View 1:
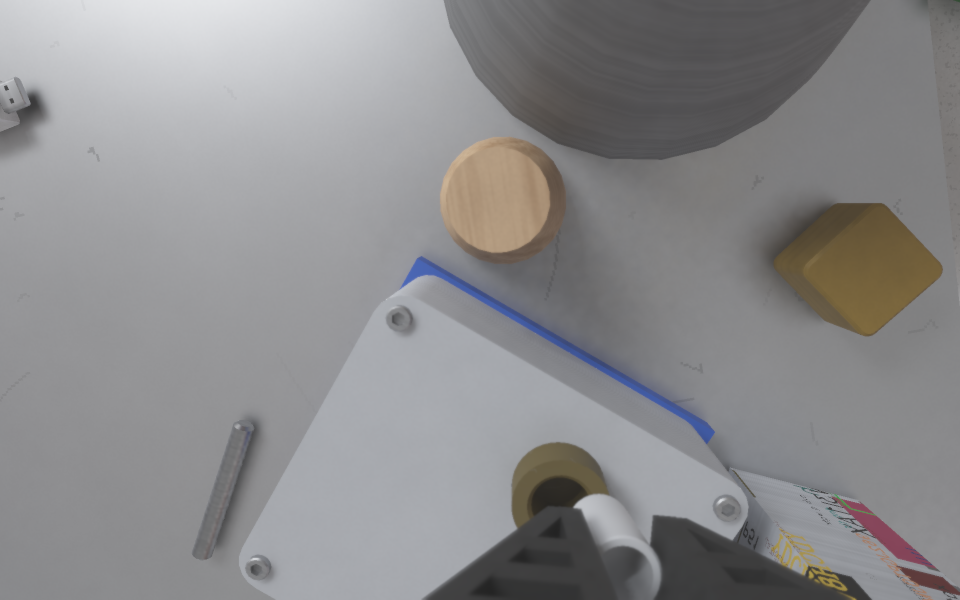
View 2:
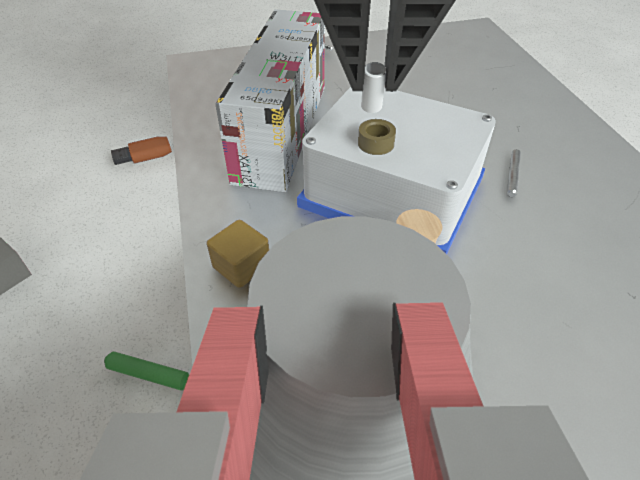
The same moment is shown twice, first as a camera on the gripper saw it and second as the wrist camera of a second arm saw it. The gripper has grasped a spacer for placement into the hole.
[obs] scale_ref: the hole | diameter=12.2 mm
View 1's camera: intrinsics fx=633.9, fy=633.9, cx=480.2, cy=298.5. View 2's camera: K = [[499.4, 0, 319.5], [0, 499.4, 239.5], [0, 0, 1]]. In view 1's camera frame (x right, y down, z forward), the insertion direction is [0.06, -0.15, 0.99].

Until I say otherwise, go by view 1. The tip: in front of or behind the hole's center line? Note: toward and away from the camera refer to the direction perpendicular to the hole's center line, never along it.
In front
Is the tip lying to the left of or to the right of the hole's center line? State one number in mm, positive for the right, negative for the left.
6.4
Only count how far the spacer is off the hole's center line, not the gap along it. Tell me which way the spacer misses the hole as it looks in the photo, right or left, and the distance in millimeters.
Right, 6.4 millimeters
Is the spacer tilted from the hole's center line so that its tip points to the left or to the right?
Left
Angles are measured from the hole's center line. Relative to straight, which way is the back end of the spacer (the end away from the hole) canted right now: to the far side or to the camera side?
Camera side
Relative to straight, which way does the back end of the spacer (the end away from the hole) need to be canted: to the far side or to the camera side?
Far side
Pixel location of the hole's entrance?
(561, 507)
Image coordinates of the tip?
(599, 525)
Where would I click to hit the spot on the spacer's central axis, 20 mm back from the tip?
(620, 568)
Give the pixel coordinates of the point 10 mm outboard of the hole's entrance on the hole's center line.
(564, 532)
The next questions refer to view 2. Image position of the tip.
(371, 105)
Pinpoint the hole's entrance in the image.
(377, 129)
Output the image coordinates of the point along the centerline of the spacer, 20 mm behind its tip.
(374, 73)
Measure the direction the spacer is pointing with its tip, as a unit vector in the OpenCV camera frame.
[0.01, 0.52, 0.85]
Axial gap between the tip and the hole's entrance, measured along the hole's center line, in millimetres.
18.8 mm
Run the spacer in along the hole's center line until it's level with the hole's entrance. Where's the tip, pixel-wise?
(369, 136)
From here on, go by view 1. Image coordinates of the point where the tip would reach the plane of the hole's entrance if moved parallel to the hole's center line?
(587, 479)
